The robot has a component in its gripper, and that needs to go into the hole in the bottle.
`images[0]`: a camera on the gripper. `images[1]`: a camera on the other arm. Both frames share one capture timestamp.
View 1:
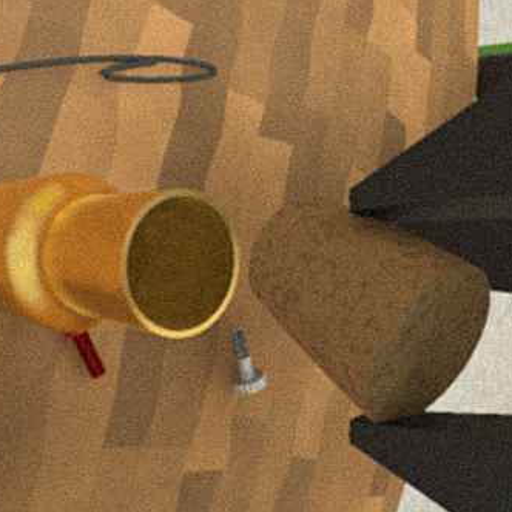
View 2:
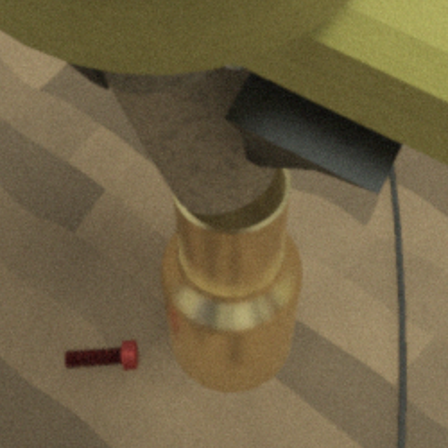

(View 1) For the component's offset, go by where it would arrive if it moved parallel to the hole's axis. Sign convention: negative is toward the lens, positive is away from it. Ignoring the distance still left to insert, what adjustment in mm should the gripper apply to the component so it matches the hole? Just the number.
-13.8

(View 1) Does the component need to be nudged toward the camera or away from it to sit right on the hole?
Toward it

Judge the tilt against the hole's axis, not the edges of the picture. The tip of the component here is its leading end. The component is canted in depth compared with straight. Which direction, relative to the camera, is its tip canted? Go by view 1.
Away from the camera

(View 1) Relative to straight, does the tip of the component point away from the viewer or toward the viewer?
away

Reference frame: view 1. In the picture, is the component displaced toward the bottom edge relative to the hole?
No

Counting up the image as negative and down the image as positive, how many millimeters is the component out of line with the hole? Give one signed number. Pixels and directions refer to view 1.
-4.8 mm

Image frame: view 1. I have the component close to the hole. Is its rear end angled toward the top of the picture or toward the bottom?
Bottom

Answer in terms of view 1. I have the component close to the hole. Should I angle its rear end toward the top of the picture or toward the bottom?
Top

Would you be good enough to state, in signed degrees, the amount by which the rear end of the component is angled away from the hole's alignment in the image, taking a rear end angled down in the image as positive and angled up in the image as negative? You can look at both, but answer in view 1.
+21.5°
